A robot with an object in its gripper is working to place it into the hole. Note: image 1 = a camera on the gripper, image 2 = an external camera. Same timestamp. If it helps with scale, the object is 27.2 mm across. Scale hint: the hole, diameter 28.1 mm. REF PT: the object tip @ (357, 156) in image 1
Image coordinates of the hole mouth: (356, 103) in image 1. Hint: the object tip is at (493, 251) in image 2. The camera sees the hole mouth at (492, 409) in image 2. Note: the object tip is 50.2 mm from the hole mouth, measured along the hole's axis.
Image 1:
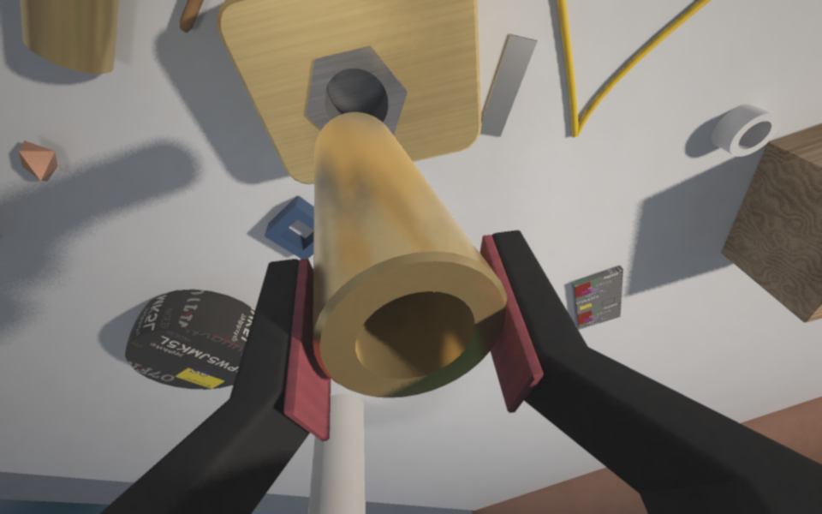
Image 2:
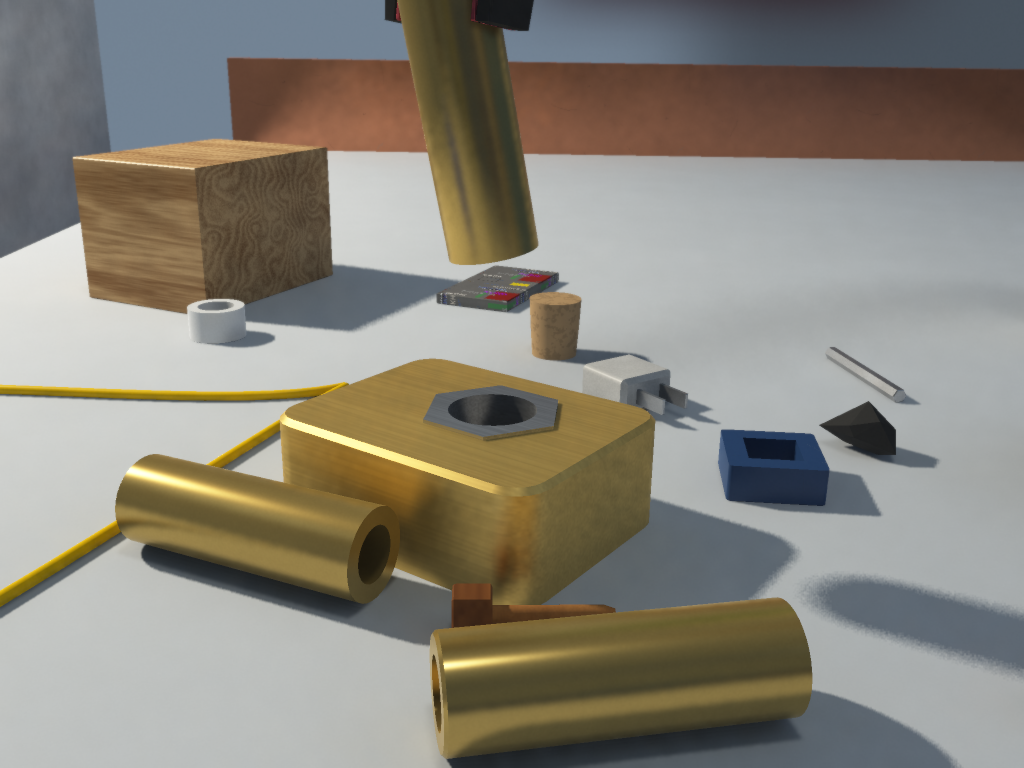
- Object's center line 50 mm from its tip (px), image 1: (380, 228)
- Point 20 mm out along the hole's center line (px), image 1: (356, 121)
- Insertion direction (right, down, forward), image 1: [-0.12, -0.68, 0.73]
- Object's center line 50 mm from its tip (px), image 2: (462, 80)
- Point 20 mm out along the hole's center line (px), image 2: (493, 348)
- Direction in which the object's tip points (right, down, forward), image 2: [0.17, 0.92, 0.34]
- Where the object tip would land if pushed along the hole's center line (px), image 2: (492, 409)
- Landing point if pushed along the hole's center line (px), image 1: (357, 104)
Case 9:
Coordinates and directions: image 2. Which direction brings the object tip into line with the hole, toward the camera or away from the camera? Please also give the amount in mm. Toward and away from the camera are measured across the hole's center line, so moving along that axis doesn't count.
Toward, 0.3 mm
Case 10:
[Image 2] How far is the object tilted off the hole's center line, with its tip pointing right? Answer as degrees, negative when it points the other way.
11
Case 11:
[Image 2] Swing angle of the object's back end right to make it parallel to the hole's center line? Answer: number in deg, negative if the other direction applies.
11
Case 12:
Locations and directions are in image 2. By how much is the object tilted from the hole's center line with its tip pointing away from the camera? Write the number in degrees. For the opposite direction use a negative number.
1
